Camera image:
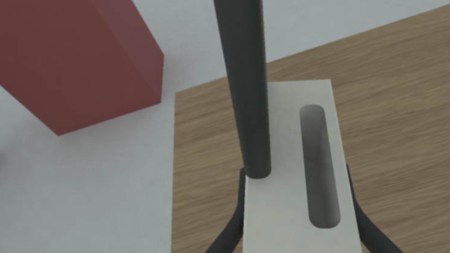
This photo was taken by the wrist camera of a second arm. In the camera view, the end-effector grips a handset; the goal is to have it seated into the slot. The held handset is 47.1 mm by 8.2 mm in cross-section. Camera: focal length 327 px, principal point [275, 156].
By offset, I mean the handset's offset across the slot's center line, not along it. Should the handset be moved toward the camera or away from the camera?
toward the camera
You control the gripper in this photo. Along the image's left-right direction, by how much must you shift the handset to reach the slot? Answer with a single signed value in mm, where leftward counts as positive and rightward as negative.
-19.4 mm
